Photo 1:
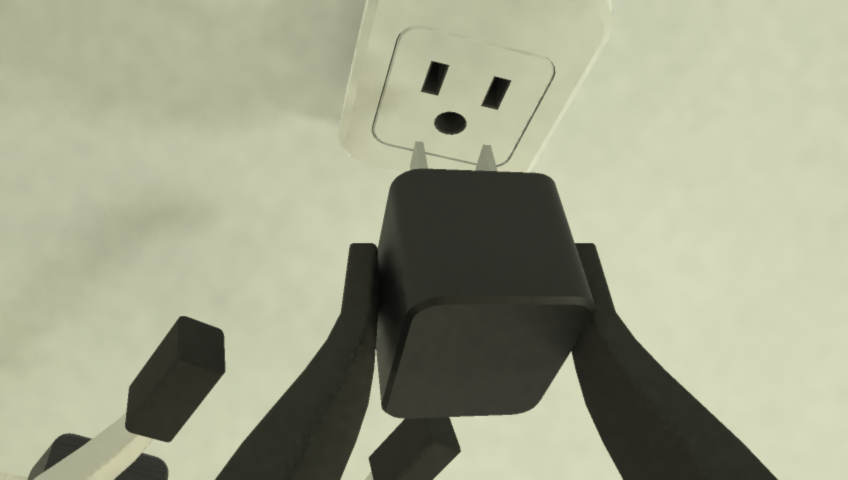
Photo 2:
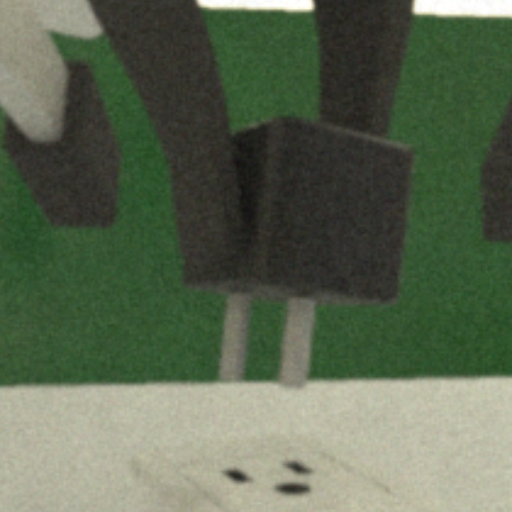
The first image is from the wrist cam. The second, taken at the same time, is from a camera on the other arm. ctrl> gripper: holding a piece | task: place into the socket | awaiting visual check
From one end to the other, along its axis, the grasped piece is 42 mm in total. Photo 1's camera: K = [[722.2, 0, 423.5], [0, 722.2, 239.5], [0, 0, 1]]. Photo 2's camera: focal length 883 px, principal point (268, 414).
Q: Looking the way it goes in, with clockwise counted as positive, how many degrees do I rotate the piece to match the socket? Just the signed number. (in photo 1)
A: +4.2
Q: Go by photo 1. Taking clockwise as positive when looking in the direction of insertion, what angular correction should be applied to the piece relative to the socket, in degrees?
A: 4.2°
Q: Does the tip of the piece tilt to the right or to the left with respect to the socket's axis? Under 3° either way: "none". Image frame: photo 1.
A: Left
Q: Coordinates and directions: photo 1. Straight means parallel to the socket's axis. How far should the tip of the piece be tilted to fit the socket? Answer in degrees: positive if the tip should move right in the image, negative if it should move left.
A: +10.8°
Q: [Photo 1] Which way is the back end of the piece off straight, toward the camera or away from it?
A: Toward the camera, by 4.2°.
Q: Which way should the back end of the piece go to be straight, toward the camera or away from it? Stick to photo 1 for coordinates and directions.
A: Away from the camera, by 4.2°.
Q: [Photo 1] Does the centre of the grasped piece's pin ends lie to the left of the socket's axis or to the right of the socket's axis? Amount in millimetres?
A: 1.9 mm left
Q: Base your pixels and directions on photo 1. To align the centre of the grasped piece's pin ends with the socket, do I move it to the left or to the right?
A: Right
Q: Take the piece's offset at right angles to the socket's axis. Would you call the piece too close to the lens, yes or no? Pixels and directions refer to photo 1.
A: No
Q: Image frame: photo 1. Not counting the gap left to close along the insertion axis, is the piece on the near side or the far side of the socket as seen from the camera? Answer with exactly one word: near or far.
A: far
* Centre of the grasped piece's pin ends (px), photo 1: (444, 173)
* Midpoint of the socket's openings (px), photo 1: (458, 104)
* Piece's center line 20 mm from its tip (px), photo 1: (460, 255)
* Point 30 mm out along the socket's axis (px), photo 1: (451, 221)
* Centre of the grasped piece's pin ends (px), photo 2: (275, 385)
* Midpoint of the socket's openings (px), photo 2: (279, 479)
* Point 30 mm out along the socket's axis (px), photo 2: (280, 317)
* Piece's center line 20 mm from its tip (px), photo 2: (287, 273)
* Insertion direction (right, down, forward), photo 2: [-0.01, 0.97, 0.24]
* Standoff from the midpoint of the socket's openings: 18.1 mm
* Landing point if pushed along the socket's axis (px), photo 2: (274, 482)
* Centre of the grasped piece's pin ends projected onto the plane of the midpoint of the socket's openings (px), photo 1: (448, 106)
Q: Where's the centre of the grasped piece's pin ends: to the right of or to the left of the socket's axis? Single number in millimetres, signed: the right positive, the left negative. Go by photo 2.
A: -0.9
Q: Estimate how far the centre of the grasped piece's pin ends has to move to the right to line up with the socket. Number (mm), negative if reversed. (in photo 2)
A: 0.9
